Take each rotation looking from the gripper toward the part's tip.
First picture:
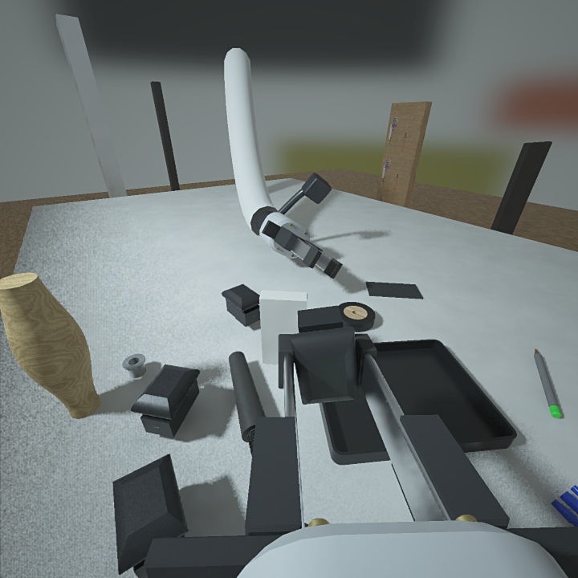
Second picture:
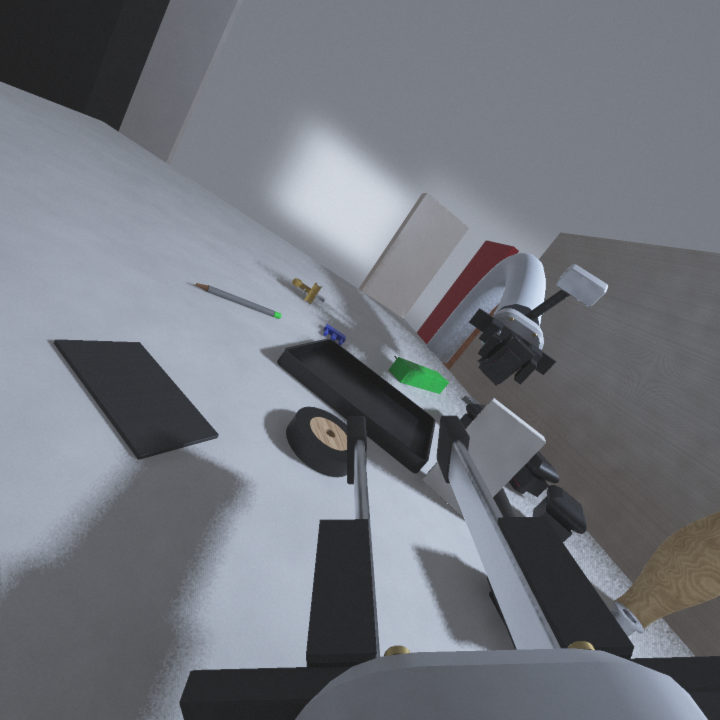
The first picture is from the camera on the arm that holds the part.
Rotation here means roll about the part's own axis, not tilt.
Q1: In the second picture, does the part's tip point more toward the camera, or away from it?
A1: toward
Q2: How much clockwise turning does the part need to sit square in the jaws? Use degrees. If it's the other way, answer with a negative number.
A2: 9.7
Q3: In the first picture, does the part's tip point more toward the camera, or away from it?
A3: away
